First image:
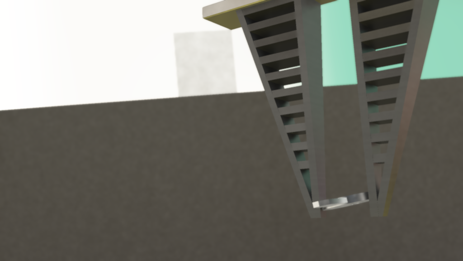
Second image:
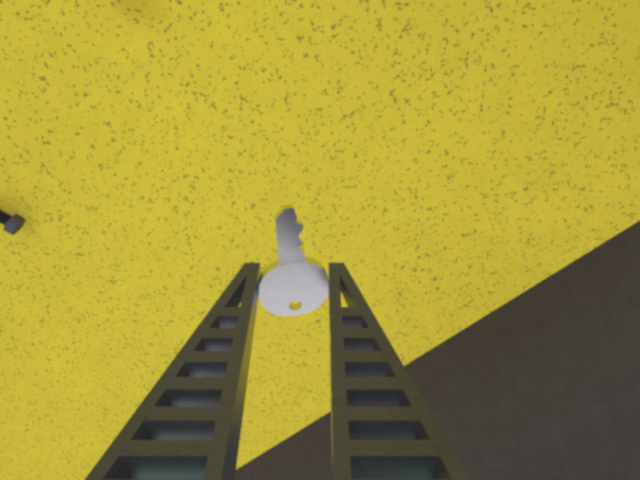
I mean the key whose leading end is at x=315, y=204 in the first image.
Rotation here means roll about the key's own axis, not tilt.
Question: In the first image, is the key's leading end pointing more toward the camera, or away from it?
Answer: toward

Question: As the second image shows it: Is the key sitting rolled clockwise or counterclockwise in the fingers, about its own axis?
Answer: counterclockwise

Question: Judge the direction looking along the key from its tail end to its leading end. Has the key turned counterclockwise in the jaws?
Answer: no

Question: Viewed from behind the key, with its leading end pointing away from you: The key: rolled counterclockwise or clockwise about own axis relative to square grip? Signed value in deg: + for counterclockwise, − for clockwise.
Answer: -10.5

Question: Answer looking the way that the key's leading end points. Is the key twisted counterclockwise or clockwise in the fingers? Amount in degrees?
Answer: clockwise, 10.5°
